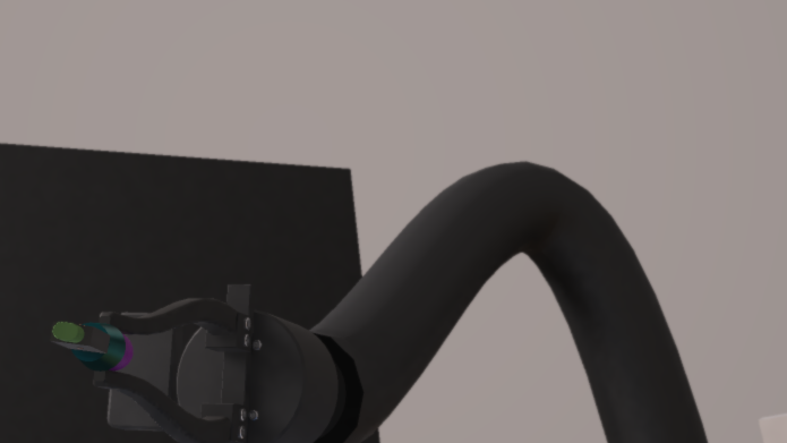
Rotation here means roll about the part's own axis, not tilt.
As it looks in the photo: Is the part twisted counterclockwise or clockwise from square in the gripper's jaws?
Clockwise
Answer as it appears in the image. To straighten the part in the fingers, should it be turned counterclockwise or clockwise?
Counterclockwise
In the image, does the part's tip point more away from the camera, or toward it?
Toward
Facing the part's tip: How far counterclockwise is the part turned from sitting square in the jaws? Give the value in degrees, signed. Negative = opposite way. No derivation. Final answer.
-6
